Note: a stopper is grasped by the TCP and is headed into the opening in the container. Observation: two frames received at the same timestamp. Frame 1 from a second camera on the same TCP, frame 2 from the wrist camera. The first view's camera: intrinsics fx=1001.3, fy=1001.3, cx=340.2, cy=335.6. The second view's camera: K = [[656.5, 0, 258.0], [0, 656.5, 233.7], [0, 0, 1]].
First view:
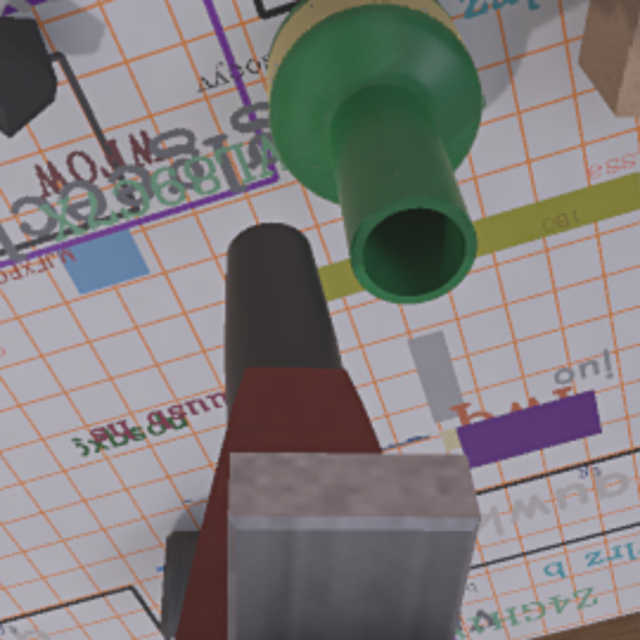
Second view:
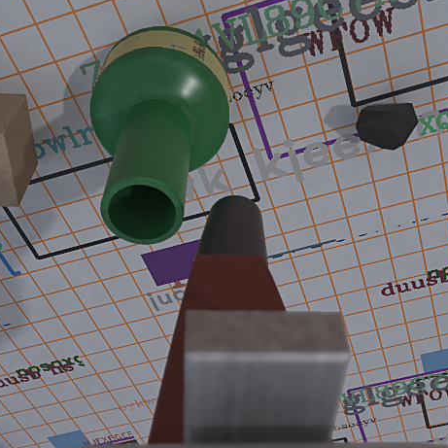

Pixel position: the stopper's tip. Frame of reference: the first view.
[269, 255]
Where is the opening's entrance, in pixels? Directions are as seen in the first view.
[414, 253]
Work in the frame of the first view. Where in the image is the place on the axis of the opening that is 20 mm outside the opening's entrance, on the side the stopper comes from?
[433, 326]
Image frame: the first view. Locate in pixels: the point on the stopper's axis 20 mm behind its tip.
[280, 346]
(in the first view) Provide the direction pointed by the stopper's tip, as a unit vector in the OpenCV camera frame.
[-0.13, -0.71, 0.69]
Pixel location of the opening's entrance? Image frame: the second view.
[142, 213]
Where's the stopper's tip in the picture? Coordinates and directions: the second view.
[235, 219]
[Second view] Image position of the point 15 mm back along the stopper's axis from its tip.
[232, 248]
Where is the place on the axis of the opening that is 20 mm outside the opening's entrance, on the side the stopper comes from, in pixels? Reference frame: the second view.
[132, 263]
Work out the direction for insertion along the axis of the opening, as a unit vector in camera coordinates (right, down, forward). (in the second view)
[-0.03, -0.60, 0.80]
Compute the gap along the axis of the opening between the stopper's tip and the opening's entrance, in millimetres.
1.2 mm
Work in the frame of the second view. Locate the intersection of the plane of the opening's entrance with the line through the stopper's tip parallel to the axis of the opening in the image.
[235, 216]
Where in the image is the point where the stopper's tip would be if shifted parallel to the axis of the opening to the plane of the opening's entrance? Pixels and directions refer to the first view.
[269, 251]
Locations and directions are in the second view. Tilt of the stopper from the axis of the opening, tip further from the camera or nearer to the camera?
Further
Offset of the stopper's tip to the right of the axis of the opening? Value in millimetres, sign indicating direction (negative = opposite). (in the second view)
23.5
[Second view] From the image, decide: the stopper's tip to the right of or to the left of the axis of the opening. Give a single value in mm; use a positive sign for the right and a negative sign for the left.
23.5
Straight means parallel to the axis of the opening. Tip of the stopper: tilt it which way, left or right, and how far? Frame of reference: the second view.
4° to the left
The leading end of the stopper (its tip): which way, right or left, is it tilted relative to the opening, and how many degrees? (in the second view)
Right, 4°
